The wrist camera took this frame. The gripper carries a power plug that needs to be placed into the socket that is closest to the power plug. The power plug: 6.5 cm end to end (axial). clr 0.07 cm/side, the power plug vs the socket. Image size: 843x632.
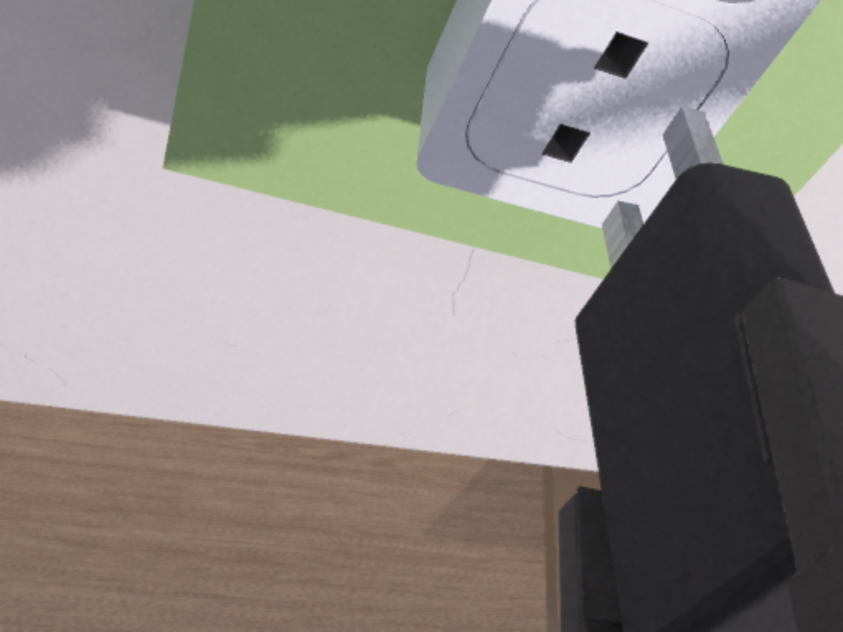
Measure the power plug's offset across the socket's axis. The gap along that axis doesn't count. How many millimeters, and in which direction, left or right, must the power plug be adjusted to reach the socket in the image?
8.0 mm, left

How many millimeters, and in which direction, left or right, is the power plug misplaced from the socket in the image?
8.0 mm, right

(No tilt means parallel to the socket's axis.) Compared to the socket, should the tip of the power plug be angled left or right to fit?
Right.

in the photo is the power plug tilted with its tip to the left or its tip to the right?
left

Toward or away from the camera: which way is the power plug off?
Away from the camera
